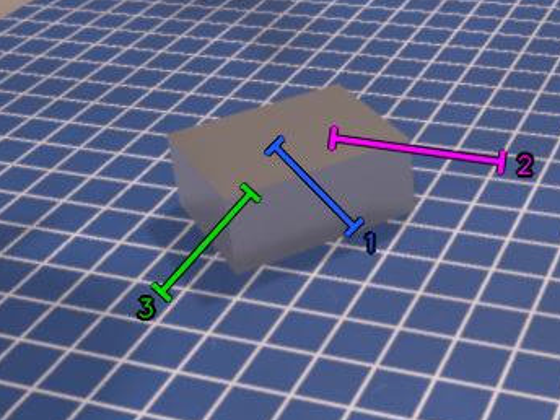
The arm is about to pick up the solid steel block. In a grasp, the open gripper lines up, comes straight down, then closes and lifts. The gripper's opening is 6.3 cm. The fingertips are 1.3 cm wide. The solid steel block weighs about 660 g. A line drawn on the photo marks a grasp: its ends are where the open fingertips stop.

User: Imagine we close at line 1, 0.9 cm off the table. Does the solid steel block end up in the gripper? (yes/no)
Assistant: yes
